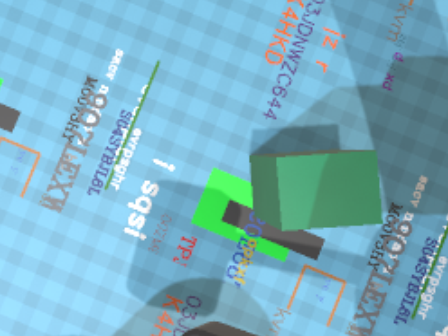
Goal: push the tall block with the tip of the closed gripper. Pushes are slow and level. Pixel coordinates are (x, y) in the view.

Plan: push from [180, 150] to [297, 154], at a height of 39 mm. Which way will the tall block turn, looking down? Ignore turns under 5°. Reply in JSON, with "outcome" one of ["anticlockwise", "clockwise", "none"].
{"outcome": "clockwise"}
